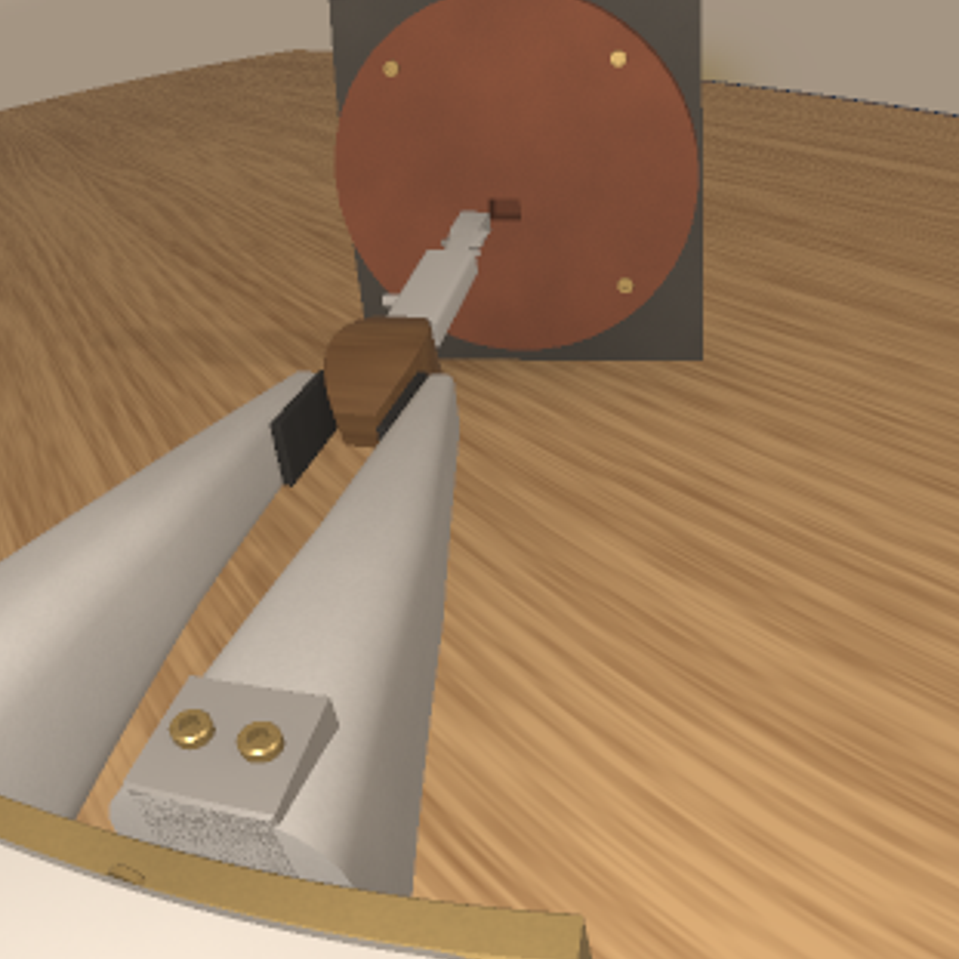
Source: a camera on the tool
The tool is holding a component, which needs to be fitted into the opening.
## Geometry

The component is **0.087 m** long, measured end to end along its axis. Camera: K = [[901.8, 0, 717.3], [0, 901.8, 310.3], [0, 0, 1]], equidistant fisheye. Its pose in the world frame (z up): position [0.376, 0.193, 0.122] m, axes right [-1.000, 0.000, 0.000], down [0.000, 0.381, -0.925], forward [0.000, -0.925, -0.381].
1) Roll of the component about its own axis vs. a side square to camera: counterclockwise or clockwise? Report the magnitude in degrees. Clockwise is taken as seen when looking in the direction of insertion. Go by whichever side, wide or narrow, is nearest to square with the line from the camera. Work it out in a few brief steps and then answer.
Across its tip, its midline runs from (463,219) to (489,219)
Square to the camera, that would run from (464,212) to (488,226)
So it's rolled about 35° counterclockwise
=> Counterclockwise, 35°
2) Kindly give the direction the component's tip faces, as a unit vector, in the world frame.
[-0.08, -0.97, 0.23]
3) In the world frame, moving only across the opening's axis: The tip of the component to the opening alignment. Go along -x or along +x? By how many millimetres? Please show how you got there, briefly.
Move right ≈ 6.7 mm, along [-1.00, 0.00, 0.00]
Move toward the bottom of the picture ≈ -0.7 mm, along [0.00, 0.00, -1.00]
x: 6.7 × -1.0 + -0.7 × 0.0 = -6.7 mm
=> -x, 6.7 mm
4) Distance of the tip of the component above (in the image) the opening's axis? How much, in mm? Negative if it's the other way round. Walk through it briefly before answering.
Tip at (476,219), opening at (504,209)
Gap along the axis ≈ 7.1 mm
Pushed straight in, it lands at (482,212)
Its miss has a component of 2.4 px toward the bottom of the picture
Scale that way ≈ 3.33 px/mm
Offset = 2.4 / 3.33 = 0.7 mm
=> -0.7
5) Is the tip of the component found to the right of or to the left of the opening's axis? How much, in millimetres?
Left, 6.7 mm
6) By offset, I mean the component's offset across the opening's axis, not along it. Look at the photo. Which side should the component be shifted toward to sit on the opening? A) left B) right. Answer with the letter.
B
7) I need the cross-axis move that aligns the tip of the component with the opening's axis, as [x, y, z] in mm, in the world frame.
[-6.7, 0.0, 0.7]
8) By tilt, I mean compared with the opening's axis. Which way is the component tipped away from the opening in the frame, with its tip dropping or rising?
rising
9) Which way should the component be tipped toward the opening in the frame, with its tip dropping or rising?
dropping
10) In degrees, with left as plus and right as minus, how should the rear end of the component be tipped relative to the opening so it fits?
-4°
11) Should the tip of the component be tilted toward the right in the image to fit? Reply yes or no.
no
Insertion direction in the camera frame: [0.00, -0.38, 0.92]
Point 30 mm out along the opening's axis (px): (479,242)
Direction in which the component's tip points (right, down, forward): [0.08, -0.58, 0.81]
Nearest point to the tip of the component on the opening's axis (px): (499,216)
